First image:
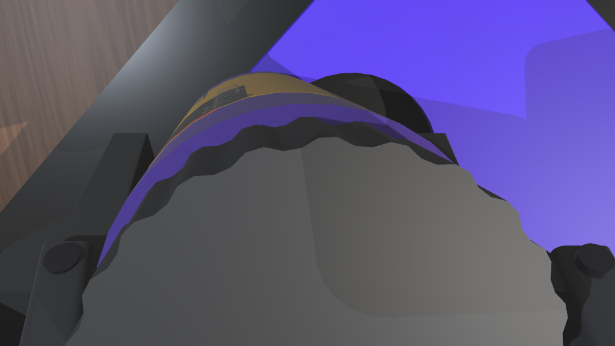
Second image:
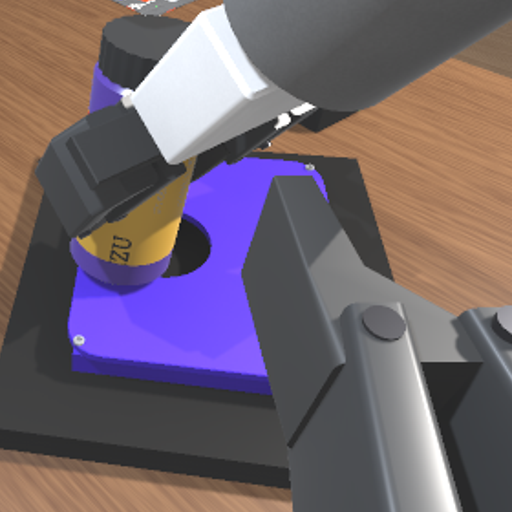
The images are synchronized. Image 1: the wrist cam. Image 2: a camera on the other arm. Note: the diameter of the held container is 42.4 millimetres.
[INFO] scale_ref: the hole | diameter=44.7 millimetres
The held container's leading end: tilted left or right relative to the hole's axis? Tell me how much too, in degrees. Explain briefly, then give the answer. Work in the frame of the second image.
Leading end at [119, 254]
50 mm back along its center line: [138, 155]
If it were straight, that would be at [125, 160]
The difference has a component of 13.0 px right
At about 2.67 px/mm, that's 13.0 / 2.67 = 4.9 mm
Its tail end leans asin(4.9 / 50) = 6° that way, so its leading end points left
Answer: 6 degrees left

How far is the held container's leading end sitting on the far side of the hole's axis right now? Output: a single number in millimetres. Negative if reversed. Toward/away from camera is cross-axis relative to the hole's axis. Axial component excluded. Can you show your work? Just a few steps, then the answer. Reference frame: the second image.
The second image: leading end at [119, 254], hole at [160, 240]
The first image: leading end at [263, 157], hole at [350, 161]
Let g be the gap along the axis, d the offset away from the second image's camera, and s the offset to the right in the second image
s ≈ -17.1 mm
In the second image it looks -8.0 mm out along the axis: 0.72 g + 0.69 d + 0.03 s = -8.0
In the first image it looks -19.7 mm across the axis (right is positive): 0.9 d + 0.43 s = -19.7
Solving: g = 2.7 mm, d = -13.7 mm
Answer: -13.7

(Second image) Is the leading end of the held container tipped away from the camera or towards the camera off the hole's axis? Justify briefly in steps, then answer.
If it were straight, the held container would be seen about 45° from end-on
It's seen about 50° from end-on
Its tail end leans 50 - 45 = 5° away from the camera, so its leading end points towards the camera
Answer: Towards
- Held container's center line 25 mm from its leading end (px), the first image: [270, 180]
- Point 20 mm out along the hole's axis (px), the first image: [357, 179]
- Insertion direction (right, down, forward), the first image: [0.00, -0.22, 0.98]
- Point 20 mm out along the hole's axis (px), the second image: [164, 206]
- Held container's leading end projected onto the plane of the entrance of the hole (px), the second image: [118, 258]
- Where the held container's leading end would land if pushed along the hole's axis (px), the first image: [264, 155]

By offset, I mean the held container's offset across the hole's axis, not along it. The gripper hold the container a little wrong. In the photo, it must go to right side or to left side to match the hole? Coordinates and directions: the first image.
Right side

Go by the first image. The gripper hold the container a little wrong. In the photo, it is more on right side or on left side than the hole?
Left side
